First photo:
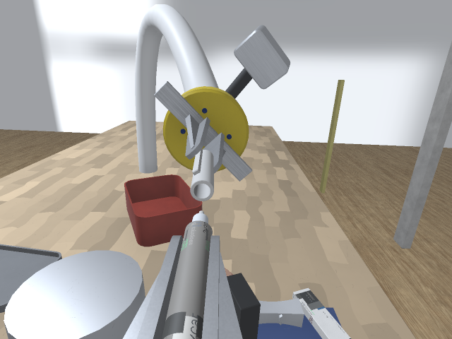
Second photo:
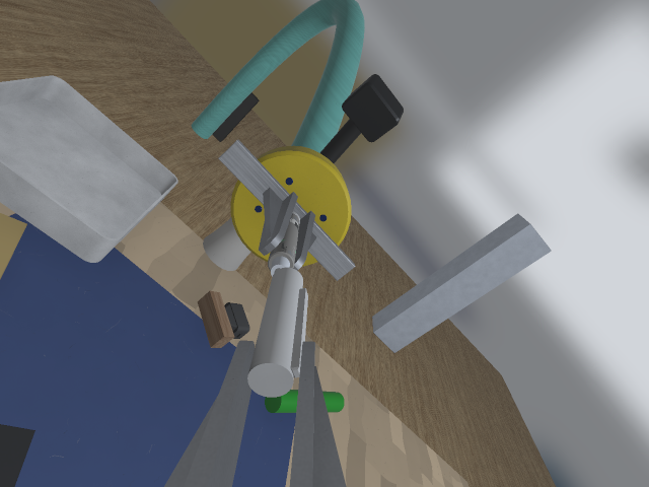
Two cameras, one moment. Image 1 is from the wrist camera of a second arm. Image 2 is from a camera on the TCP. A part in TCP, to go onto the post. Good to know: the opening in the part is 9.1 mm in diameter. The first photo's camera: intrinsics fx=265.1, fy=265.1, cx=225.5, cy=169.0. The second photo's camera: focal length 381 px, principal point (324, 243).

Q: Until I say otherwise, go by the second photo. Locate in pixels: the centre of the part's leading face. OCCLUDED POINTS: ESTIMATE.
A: (287, 280)

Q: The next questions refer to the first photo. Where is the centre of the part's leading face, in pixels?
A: (202, 191)

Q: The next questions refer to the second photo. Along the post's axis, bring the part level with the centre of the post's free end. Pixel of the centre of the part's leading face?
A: (289, 269)

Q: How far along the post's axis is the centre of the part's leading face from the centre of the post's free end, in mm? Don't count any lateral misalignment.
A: 10.9 mm

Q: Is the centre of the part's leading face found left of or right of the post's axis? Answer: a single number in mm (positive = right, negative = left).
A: +4.1

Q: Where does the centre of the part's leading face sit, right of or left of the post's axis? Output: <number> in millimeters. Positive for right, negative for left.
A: +4.1

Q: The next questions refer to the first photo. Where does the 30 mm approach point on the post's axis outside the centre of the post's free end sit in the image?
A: (205, 184)

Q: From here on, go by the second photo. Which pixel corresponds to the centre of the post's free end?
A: (278, 278)

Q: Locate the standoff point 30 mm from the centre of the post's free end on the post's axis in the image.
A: (270, 314)

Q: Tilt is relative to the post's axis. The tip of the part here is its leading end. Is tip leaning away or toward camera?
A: toward

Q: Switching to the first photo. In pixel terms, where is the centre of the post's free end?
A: (201, 212)

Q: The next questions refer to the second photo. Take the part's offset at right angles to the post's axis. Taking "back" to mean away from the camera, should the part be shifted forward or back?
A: back

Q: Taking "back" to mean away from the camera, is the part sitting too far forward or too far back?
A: too far forward

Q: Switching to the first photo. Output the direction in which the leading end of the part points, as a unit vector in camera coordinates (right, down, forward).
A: [0.05, 0.37, -0.93]

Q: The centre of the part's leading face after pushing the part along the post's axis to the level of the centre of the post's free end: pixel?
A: (200, 202)

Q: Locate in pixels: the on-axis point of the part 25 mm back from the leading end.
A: (203, 173)

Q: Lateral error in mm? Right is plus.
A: -1.4 mm
